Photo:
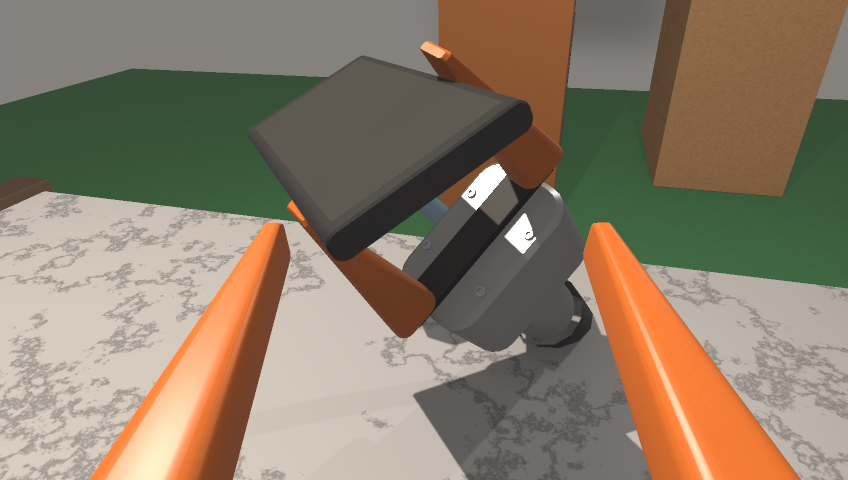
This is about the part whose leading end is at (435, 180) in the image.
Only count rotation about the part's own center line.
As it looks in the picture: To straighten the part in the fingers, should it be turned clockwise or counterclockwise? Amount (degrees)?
16° counterclockwise

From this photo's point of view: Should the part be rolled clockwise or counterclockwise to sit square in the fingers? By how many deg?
16° counterclockwise

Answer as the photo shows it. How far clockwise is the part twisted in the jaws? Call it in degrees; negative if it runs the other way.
16

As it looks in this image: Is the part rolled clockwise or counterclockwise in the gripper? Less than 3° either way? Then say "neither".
clockwise
